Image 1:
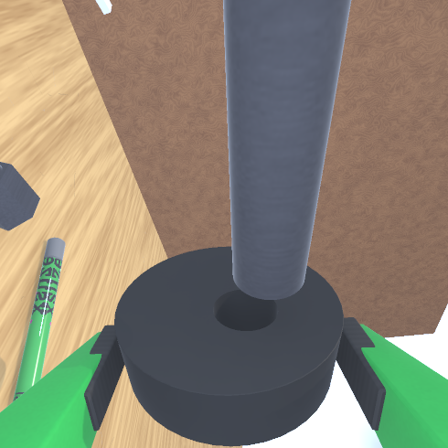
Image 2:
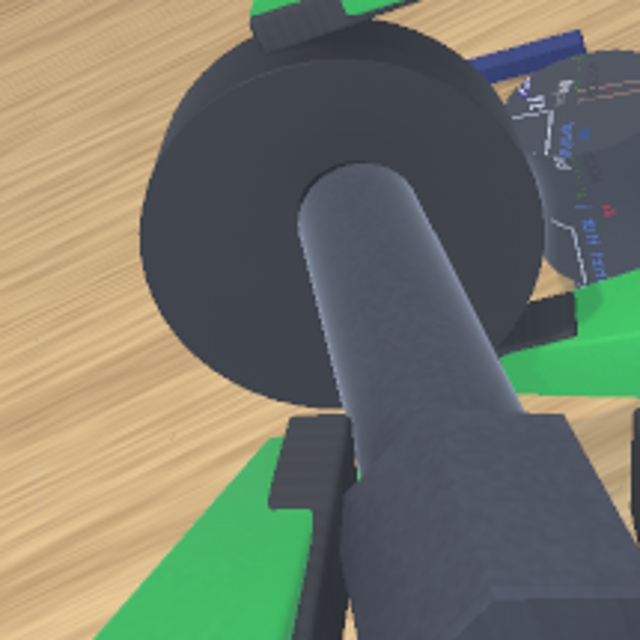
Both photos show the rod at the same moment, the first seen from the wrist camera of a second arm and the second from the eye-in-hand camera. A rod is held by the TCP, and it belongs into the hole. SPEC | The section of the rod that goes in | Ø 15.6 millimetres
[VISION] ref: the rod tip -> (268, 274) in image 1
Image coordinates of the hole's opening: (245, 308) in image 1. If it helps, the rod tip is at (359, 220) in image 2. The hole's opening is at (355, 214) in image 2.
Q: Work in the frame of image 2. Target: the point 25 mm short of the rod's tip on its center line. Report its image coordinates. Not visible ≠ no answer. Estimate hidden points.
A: (398, 323)

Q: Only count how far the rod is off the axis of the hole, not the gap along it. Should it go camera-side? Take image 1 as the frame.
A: No.

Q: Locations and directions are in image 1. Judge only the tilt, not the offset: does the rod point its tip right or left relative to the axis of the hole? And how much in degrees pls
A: 0 degrees

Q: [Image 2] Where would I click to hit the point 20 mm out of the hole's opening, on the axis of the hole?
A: (358, 292)

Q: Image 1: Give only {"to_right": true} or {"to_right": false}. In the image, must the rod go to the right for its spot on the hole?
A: {"to_right": false}

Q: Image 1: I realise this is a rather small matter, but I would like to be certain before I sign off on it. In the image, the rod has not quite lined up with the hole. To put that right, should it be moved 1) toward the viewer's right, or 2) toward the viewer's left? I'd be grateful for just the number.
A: 2

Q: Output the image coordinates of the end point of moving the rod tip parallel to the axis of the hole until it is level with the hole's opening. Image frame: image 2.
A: (357, 178)

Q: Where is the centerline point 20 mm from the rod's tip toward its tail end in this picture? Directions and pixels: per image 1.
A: (273, 193)

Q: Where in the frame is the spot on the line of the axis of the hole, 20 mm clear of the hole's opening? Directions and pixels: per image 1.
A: (244, 237)

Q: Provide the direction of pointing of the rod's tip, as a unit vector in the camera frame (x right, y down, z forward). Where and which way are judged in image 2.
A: [-0.19, -0.46, 0.87]

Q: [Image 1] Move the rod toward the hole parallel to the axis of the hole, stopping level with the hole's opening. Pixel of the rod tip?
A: (266, 314)

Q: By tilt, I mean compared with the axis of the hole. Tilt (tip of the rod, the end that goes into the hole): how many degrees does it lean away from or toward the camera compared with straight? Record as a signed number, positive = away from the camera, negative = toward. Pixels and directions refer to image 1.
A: 9°

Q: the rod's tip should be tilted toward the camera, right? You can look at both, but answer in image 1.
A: yes

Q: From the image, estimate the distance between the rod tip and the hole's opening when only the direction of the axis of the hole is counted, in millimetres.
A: 12 mm

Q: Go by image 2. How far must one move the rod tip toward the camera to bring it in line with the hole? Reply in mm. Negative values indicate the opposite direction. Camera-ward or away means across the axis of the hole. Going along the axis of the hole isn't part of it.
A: -5
